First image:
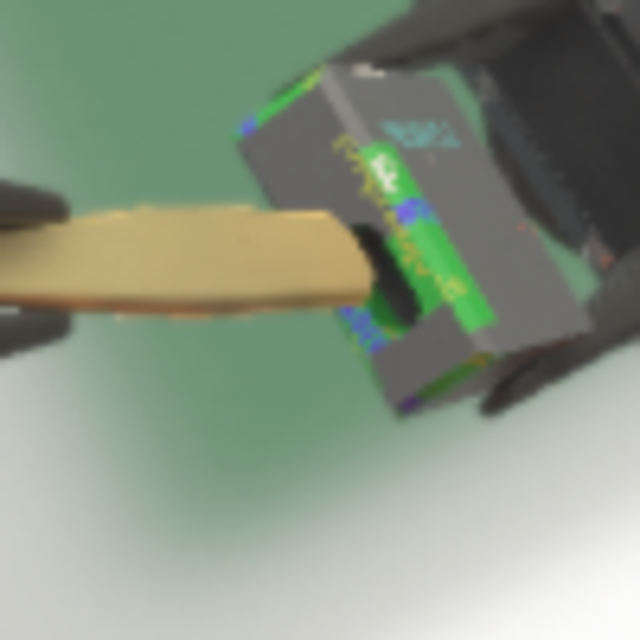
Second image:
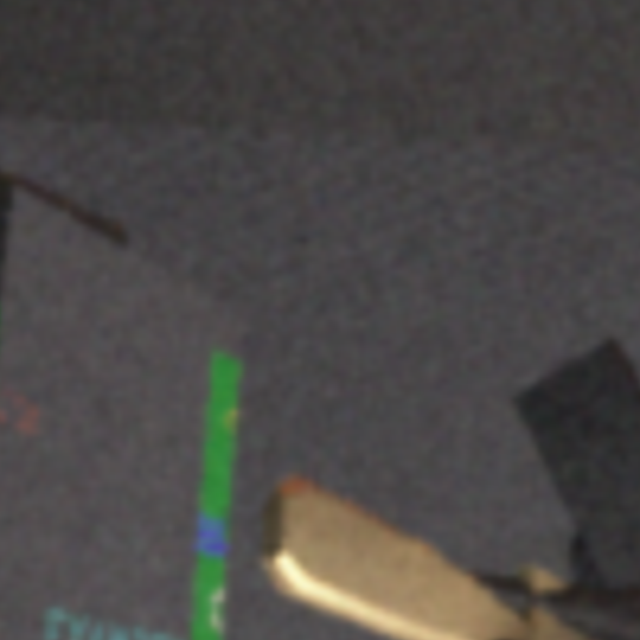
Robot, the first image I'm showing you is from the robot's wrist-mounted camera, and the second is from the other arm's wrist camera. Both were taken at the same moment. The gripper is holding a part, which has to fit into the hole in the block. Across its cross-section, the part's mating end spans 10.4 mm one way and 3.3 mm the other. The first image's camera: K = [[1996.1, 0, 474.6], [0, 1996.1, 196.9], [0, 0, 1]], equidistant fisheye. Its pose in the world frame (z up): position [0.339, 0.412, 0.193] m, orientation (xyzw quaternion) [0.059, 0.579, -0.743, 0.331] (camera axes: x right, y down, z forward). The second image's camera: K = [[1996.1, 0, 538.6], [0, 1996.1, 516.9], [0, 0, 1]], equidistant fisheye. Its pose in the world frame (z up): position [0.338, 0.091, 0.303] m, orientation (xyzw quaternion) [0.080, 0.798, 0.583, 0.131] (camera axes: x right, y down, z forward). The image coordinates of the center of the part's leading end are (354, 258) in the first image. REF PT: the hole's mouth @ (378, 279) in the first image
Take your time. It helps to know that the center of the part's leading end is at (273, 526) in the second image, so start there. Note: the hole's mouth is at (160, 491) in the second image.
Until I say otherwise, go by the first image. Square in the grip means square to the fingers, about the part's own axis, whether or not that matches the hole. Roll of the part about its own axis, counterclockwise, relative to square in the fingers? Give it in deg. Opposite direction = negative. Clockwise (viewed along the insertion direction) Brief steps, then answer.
Across its leading end, its midline runs from (340, 231) to (369, 285)
Square in the fingers, that would run from (353, 227) to (356, 289)
So it's rolled about 29° counterclockwise
Answer: 29
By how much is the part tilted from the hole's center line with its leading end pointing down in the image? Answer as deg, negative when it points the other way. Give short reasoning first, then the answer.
Leading end at (354, 258)
50 mm back along its center line: (82, 265)
If it were straight, that would be at (95, 286)
The difference has a component of 22.2 px up in the image
At about 12.95 px/mm, that's 22.2 / 12.95 = 1.7 mm
Its tail end leans asin(1.7 / 50) = 2° that way, so its leading end points down in the image
Answer: 2
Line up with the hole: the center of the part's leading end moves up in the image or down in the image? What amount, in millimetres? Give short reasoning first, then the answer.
Leading end at (354, 258), hole at (378, 279)
Gap along the axis ≈ 13.1 mm
Pushed straight in, it lands at (404, 252)
Its miss has a component of 23.0 px up in the image
Scale that way ≈ 9.42 px/mm
Offset = 23.0 / 9.42 = 2.4 mm
Answer: Down, 2.4 mm
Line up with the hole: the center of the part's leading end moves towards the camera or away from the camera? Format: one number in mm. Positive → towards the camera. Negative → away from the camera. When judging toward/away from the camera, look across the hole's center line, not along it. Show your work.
The first image: leading end at (354, 258), hole at (378, 279)
The second image: leading end at (273, 526), hole at (160, 491)
Let g be the gap along the axis, d the offset away from the first image's camera, and s the offset downward in the first image
s ≈ -2.4 mm
In the first image it looks 2.1 mm out along the axis: 0.39 g + 0.92 d + 0.01 s = 2.1
In the second image it looks 10.1 mm out along the axis: 0.5 g - 0.63 d - 0.59 s = 10.1
Solving: g = 13.2 mm, d = -3.3 mm
Answer: -3.3
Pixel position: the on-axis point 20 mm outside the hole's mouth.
(298, 290)
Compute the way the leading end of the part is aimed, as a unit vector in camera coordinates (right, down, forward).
[0.37, 0.02, 0.93]
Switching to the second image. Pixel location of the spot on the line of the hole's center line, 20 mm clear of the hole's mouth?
(264, 529)
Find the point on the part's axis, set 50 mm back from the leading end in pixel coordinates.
(463, 615)
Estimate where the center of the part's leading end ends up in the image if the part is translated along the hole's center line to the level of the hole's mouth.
(204, 500)
